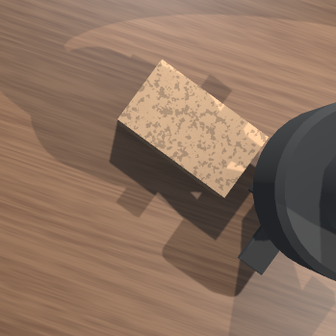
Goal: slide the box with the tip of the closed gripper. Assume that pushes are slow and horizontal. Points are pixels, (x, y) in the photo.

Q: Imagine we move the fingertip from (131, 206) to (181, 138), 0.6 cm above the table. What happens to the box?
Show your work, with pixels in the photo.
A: In the photo, it goes mostly up.
The center of mass is at (190, 129).
The push's line passes through the center of mass.
Pushing up, through the center of mass, slides it with almost no turn.
Answer: It slides along with almost no turn.
